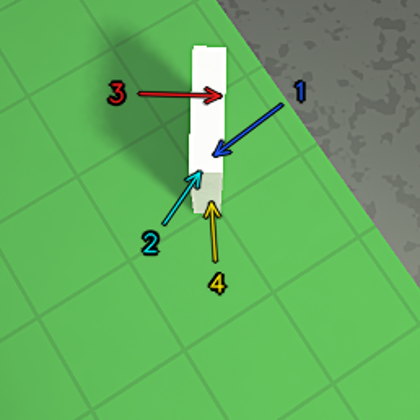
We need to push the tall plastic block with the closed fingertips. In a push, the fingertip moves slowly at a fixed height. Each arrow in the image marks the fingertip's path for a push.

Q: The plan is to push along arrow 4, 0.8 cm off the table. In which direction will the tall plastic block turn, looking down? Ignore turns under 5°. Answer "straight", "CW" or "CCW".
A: straight
